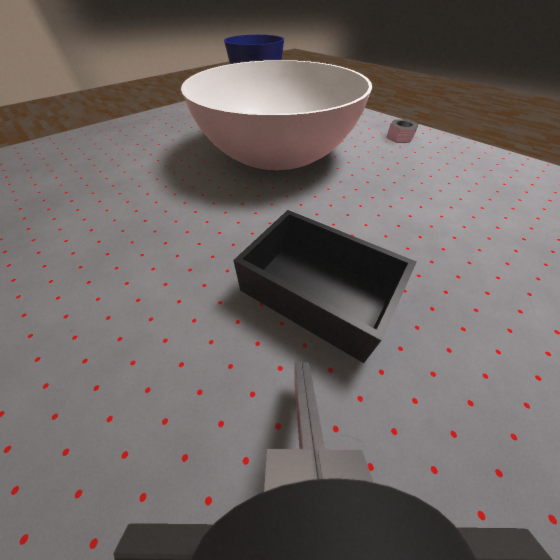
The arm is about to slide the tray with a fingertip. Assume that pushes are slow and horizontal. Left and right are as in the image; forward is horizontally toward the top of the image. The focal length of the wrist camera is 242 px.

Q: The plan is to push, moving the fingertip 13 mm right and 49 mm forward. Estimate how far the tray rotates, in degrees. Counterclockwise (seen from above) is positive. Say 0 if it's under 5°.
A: 0

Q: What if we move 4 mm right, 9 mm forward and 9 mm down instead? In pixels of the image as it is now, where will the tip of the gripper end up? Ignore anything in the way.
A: (306, 362)

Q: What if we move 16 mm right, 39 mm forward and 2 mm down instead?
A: (323, 309)
